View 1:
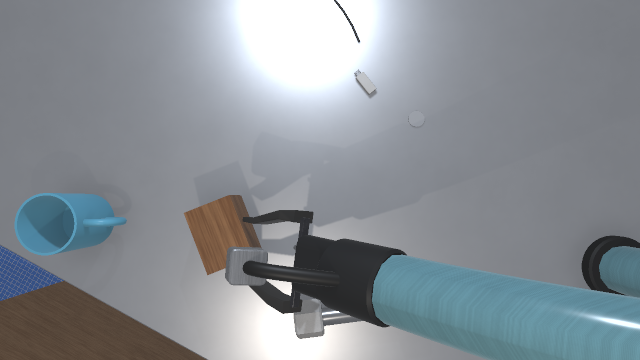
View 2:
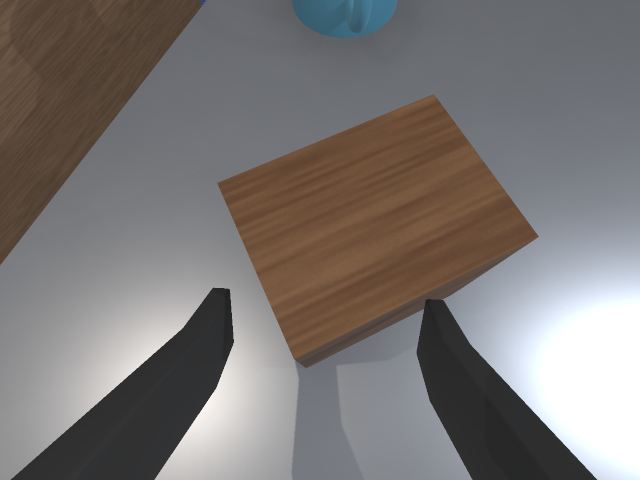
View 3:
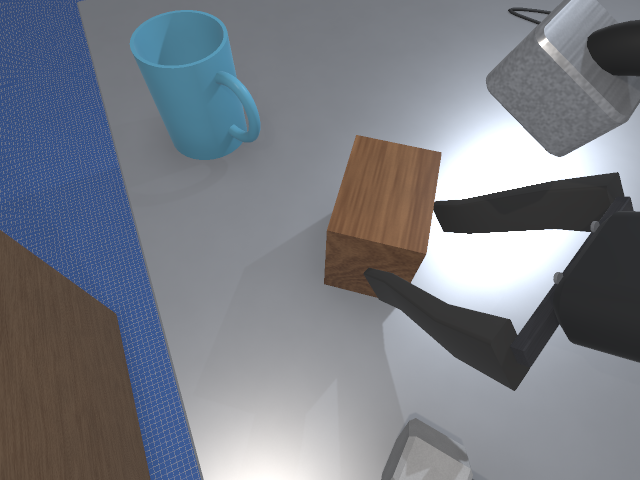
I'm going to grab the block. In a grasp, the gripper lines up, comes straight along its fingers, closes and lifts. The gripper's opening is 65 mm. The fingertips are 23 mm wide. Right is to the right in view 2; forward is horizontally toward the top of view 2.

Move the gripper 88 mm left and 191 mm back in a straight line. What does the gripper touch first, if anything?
Nothing
